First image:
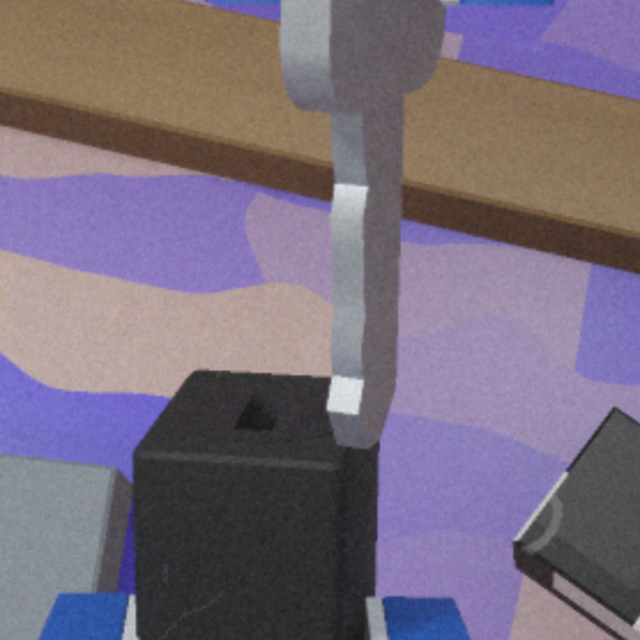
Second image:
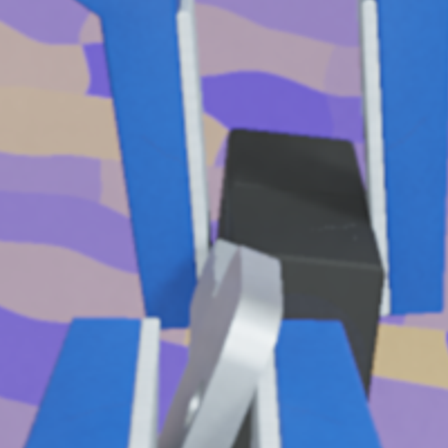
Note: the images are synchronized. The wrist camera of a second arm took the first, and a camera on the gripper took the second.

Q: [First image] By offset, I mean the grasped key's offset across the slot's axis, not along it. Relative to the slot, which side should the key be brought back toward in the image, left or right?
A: Left
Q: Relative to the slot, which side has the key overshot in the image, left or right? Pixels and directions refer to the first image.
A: Right
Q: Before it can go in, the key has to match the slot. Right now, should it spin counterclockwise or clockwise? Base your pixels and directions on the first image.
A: counterclockwise
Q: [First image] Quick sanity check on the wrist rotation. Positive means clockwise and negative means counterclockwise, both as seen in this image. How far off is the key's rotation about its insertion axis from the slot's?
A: 15°
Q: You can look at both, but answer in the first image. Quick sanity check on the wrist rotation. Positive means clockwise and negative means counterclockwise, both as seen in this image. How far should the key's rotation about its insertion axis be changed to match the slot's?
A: -15°
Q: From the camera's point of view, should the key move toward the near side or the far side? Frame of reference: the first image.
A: Toward the far side.
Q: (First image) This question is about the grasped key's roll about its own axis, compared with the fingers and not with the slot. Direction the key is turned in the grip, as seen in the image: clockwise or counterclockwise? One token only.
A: clockwise
